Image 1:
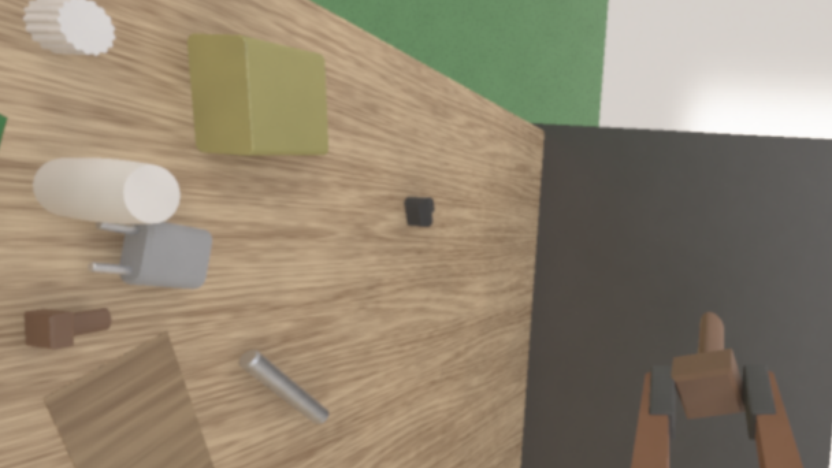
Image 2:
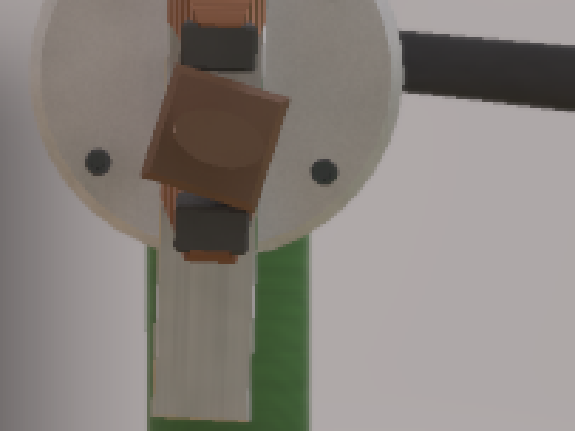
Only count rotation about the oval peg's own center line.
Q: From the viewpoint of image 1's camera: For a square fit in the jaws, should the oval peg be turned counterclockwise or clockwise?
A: Clockwise
